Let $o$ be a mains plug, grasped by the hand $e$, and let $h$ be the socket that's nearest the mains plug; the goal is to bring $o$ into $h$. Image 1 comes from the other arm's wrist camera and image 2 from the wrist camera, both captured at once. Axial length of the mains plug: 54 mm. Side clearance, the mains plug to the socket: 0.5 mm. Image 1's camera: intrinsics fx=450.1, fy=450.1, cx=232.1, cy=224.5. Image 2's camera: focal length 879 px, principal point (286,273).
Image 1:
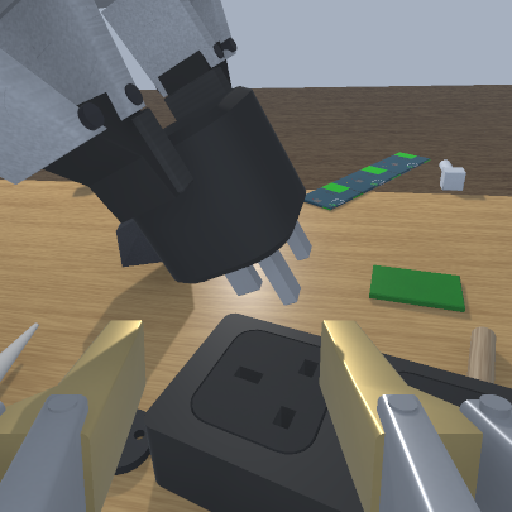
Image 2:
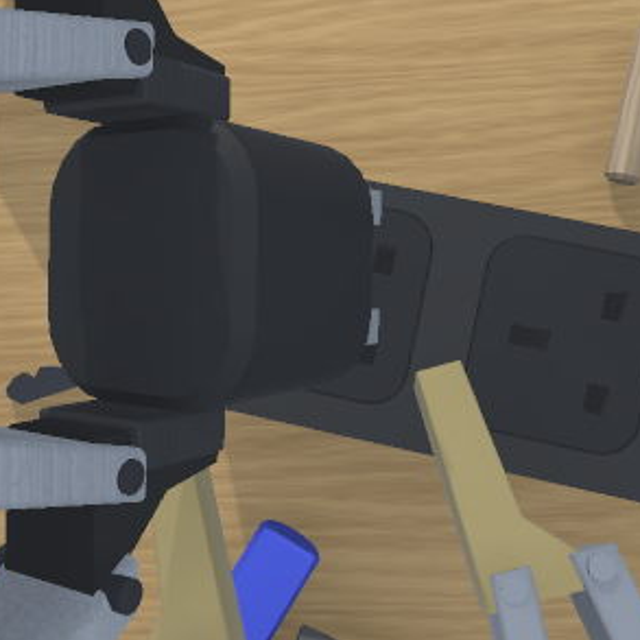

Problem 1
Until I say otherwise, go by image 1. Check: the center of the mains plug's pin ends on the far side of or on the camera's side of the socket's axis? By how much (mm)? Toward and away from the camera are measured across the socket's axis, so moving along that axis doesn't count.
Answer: 5.3 mm to the far side
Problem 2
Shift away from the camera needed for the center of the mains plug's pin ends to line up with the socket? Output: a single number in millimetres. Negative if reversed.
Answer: -5.3
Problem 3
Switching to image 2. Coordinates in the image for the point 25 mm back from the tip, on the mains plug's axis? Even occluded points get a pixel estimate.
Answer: (252,264)
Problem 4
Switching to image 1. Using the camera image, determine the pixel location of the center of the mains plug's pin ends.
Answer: (272,283)
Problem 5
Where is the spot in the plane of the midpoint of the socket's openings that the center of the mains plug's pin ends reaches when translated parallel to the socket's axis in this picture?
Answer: (273,370)
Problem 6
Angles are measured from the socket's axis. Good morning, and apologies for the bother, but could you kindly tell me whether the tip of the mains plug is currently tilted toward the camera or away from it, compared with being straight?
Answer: Toward
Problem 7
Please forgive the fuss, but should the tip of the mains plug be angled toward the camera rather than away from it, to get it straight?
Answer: No
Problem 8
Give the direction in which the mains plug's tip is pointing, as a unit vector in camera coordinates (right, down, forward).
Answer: [0.50, 0.81, 0.30]
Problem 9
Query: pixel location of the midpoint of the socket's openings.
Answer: (269,381)
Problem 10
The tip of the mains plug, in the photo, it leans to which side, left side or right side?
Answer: right
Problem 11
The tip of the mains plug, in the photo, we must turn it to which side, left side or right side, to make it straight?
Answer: left
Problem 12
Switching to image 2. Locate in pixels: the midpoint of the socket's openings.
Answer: (334,296)
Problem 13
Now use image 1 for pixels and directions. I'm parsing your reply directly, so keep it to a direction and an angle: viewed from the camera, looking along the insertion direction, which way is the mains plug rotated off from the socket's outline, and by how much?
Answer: counterclockwise 10°
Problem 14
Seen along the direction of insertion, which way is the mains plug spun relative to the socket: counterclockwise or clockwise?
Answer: It's spun counterclockwise.
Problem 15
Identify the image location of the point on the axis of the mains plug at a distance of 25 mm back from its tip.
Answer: (230,215)
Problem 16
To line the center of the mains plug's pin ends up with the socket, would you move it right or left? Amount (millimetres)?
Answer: 1.3 mm left
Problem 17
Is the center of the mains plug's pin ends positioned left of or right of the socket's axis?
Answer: right
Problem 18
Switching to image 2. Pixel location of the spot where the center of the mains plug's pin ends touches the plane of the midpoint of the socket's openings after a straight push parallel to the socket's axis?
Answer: (335,273)
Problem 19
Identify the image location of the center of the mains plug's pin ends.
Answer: (327,266)
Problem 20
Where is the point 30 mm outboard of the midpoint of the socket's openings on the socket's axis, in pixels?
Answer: (327,294)
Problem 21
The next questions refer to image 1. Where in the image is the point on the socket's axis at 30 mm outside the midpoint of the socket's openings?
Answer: (268,306)
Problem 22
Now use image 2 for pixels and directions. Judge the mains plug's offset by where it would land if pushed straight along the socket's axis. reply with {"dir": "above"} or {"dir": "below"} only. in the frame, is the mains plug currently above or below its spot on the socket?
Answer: {"dir": "above"}
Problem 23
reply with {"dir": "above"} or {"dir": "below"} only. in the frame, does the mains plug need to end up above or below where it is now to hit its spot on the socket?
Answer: {"dir": "below"}
